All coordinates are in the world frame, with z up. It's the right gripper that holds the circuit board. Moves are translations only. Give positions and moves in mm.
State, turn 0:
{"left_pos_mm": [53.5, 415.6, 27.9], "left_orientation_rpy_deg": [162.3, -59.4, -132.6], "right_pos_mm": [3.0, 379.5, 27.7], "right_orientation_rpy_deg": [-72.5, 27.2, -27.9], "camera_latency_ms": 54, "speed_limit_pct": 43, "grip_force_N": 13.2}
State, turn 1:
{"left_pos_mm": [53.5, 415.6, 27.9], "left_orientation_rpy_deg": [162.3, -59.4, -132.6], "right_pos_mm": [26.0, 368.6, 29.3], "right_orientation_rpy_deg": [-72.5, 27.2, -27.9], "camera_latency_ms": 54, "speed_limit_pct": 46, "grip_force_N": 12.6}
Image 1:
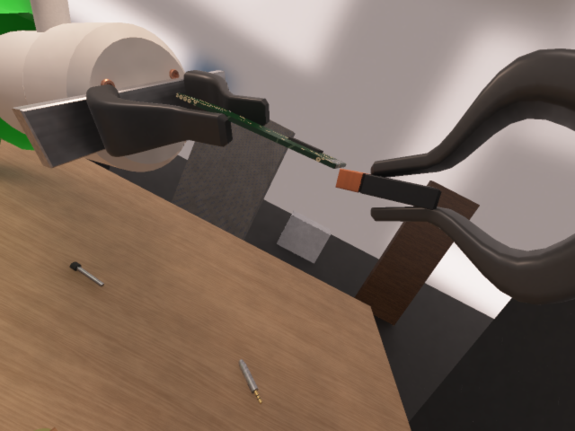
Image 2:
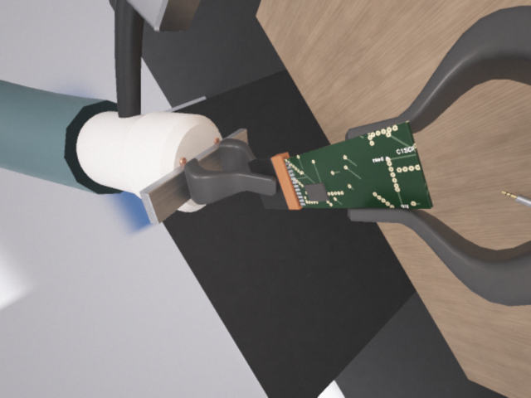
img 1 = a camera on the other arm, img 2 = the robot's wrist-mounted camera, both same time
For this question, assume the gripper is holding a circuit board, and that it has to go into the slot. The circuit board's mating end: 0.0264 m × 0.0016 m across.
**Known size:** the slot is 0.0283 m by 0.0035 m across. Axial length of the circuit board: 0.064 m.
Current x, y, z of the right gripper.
[26.0, 368.6, 29.3]
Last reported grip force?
12.6 N
